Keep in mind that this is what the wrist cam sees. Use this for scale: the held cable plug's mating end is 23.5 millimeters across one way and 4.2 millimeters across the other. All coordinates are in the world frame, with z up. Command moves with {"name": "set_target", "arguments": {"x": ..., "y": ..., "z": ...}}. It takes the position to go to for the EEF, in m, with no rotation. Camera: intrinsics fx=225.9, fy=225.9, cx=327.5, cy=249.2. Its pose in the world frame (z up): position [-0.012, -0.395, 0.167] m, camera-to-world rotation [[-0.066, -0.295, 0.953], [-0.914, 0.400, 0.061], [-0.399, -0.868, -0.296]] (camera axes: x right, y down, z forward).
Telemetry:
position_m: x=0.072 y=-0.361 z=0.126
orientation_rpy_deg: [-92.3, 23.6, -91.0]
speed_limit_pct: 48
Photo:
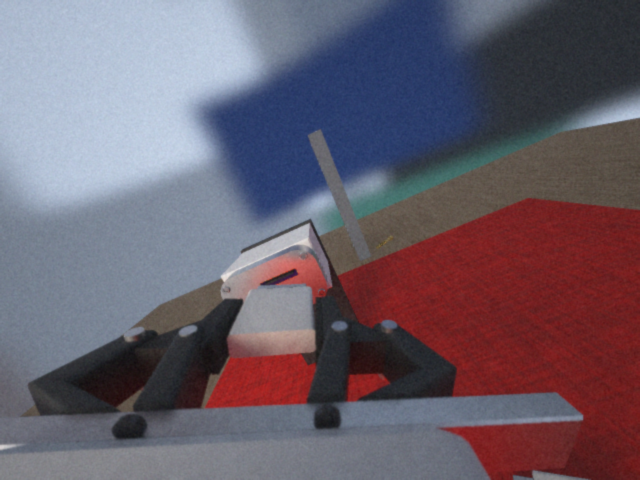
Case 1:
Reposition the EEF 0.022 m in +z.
{"name": "set_target", "arguments": {"x": 0.072, "y": -0.361, "z": 0.148}}
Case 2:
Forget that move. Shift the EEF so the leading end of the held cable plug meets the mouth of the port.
{"name": "set_target", "arguments": {"x": 0.097, "y": -0.353, "z": 0.122}}
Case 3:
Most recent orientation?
[-92.3, 23.6, -91.0]
